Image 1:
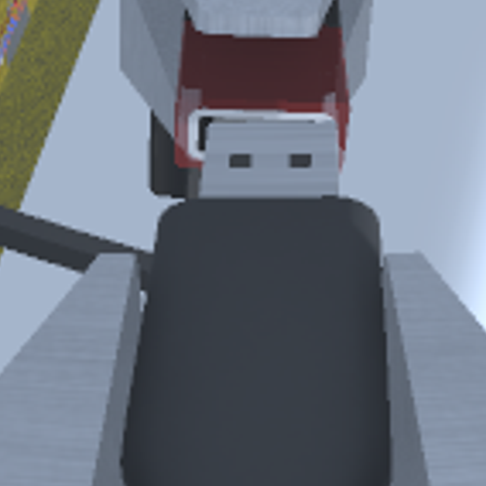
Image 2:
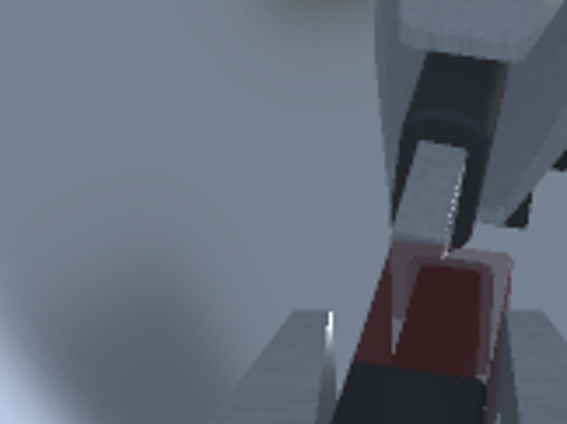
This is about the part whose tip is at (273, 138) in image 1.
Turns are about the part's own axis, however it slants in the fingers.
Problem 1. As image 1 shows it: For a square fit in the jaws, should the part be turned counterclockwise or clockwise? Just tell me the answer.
Clockwise
